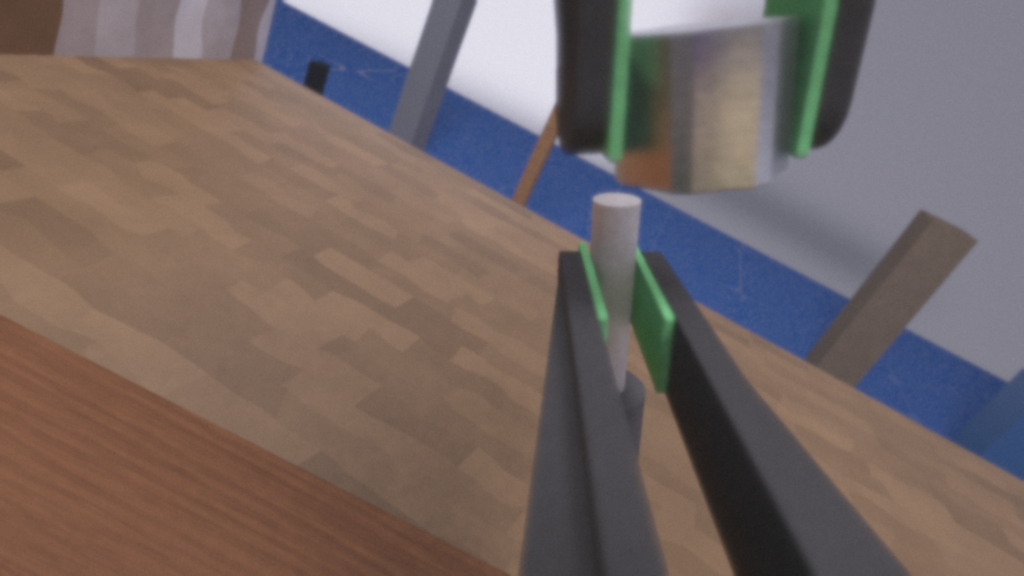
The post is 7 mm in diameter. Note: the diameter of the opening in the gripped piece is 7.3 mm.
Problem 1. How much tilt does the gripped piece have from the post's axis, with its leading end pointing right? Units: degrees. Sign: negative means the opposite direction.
5.8
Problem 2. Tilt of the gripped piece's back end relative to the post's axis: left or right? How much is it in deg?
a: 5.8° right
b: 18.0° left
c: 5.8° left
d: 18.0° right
c
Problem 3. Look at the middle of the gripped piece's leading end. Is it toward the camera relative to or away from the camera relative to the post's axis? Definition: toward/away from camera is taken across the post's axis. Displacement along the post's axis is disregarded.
Toward
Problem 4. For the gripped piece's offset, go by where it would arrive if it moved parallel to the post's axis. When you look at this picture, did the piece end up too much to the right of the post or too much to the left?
right
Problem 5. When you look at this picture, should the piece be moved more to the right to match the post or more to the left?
left
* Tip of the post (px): (616, 199)
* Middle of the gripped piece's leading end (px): (696, 171)
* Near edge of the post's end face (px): (615, 206)
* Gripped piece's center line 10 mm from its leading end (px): (698, 68)
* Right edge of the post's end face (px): (641, 201)
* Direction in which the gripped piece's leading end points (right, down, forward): [0.10, 0.91, 0.39]
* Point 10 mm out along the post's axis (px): (621, 130)
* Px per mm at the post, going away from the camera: 2.0
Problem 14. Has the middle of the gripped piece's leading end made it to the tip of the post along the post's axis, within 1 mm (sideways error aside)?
No
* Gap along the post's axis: 10 mm
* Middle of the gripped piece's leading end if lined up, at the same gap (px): (622, 127)
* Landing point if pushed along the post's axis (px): (684, 266)
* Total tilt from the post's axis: 5.9°
